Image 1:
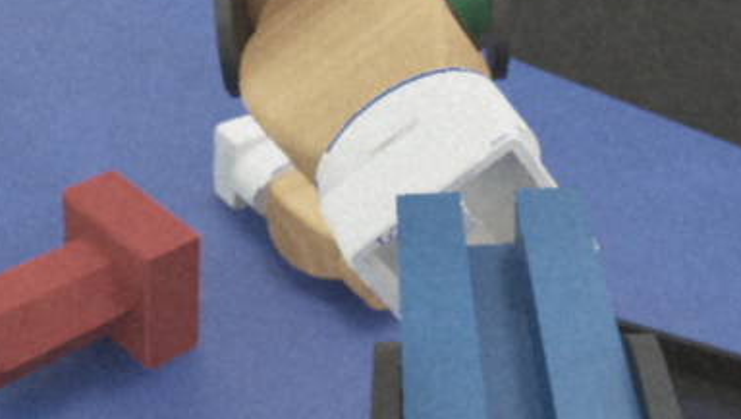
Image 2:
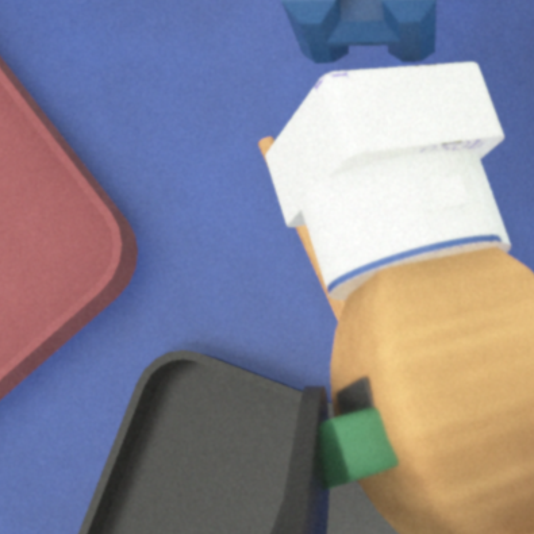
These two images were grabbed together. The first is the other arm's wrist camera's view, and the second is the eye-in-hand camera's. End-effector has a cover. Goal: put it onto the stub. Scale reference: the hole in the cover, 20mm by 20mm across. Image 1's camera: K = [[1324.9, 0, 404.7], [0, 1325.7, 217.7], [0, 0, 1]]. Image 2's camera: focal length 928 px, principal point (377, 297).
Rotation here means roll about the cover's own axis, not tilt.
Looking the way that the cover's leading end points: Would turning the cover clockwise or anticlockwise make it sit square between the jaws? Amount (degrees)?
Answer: 27.9° anticlockwise

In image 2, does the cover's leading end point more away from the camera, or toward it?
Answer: away

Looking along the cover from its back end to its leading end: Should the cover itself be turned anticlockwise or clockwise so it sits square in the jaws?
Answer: anticlockwise
